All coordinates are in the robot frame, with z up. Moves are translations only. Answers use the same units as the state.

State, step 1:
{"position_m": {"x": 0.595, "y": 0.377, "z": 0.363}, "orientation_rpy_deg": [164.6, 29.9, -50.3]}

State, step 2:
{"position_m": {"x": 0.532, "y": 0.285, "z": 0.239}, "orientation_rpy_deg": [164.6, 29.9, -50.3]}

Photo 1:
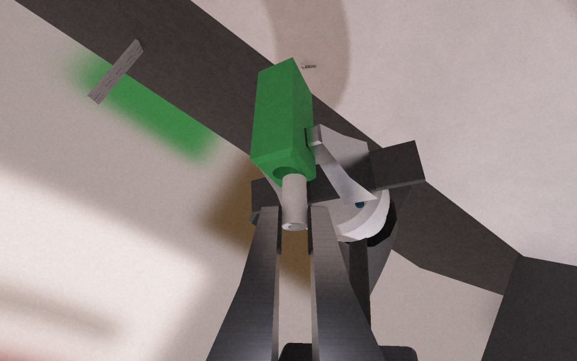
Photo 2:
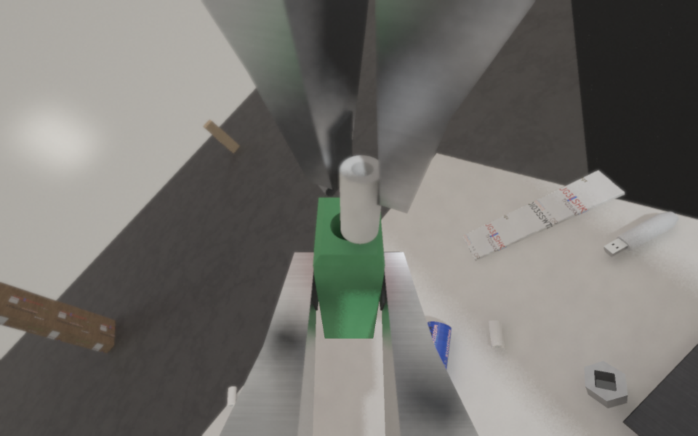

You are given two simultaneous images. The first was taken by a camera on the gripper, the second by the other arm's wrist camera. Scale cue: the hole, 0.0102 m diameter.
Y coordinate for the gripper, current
0.285
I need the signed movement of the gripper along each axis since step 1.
{"x": -0.063, "y": -0.092, "z": -0.124}
